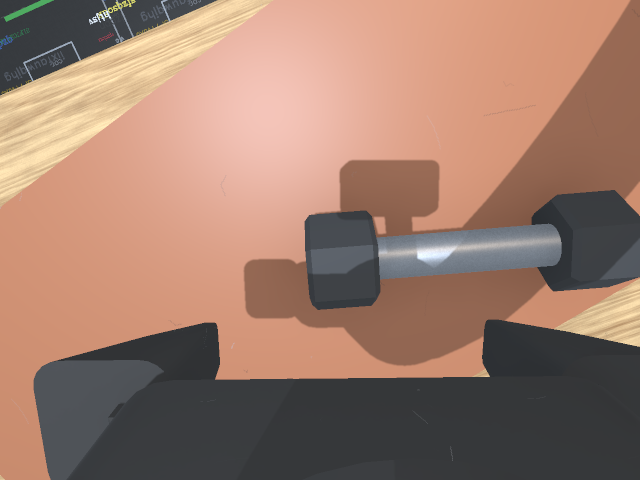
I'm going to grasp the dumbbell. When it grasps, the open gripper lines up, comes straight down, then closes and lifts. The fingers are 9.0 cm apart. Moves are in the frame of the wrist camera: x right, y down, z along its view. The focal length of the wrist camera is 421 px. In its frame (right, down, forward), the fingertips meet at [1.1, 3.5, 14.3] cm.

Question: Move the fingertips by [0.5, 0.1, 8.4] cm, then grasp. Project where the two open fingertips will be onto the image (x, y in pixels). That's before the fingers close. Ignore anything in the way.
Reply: [264, 307] and [431, 305]

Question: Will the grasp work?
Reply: No

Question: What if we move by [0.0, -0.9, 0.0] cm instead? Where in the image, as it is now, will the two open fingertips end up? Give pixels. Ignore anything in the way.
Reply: [218, 317] and [483, 315]

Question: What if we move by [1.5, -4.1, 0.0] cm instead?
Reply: [263, 225] and [527, 222]
